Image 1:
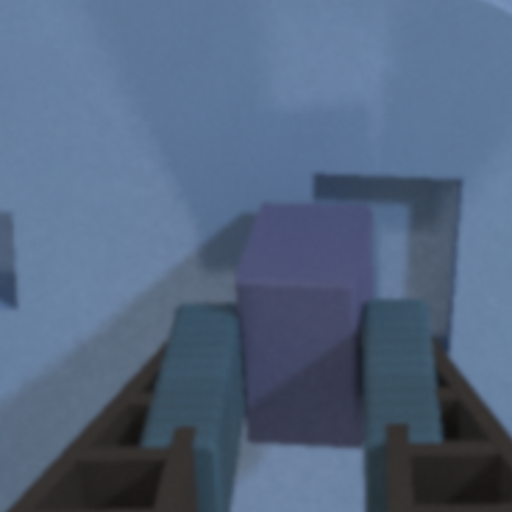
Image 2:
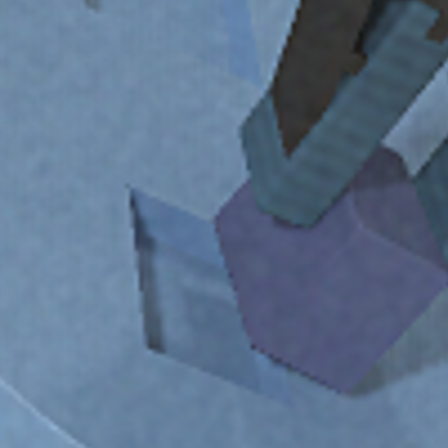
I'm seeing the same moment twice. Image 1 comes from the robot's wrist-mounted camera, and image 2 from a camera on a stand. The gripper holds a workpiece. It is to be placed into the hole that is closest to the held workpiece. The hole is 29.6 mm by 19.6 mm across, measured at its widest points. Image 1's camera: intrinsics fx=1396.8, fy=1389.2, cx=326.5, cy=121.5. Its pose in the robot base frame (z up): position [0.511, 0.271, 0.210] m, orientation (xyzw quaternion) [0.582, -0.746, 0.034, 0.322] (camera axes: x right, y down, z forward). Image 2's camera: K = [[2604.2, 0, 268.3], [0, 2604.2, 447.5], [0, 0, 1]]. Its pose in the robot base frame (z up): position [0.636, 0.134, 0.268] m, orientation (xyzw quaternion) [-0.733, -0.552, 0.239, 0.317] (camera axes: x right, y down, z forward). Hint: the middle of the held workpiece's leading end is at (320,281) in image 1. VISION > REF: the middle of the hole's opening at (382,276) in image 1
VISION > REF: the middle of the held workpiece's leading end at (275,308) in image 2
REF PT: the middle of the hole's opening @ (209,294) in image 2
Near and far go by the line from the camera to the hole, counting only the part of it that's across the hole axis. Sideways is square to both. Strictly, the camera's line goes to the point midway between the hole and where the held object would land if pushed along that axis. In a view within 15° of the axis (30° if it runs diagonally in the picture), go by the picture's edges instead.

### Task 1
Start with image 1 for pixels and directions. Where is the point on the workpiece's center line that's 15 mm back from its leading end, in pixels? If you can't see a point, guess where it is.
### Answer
(304,344)
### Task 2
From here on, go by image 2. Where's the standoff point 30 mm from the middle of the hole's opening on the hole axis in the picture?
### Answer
(350,109)
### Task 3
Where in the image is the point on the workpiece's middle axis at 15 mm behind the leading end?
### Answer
(355,219)
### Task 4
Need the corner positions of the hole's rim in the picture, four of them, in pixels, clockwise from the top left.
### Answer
(128,186), (266,246), (293,407), (146,347)
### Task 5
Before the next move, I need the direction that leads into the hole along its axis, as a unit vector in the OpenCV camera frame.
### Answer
[-0.53, 0.65, 0.54]
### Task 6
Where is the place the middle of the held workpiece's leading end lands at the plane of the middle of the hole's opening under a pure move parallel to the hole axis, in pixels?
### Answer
(268,317)
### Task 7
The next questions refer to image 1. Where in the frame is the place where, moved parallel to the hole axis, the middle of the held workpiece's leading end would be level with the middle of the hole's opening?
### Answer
(321,276)
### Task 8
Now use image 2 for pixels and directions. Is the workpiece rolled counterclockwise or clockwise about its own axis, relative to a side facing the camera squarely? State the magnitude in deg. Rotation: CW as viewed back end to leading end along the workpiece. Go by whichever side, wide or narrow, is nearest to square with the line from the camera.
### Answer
34.1 degrees counterclockwise
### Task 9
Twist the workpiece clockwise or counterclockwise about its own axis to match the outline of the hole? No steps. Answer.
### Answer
Clockwise
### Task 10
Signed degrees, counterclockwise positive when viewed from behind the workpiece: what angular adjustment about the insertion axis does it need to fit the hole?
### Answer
-3.8
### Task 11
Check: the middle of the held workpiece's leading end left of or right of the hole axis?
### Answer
Right
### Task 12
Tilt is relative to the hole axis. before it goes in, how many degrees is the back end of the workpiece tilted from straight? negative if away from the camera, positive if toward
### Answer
-6.5°
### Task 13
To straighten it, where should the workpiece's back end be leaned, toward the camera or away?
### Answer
It should be leaned toward the camera.
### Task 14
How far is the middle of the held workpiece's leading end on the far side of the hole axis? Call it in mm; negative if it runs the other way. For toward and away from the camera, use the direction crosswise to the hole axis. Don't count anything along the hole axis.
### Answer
4
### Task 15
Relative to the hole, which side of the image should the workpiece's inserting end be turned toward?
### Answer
Right
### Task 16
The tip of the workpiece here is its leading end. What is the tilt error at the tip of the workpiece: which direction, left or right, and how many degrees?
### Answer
Left, 3.4°
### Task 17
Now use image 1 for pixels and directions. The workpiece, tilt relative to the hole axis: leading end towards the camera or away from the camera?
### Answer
Towards
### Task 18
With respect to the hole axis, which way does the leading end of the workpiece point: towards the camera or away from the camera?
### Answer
Towards
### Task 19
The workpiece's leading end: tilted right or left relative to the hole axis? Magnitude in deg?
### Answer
6.2 degrees right
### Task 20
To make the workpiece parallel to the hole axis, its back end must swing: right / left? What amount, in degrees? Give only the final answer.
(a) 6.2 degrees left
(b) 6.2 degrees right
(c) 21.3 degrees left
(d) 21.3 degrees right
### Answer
b
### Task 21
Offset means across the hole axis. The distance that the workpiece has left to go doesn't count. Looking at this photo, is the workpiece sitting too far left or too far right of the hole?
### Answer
It's sitting too far left.
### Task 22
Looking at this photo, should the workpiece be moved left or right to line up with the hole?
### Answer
It should be moved right.
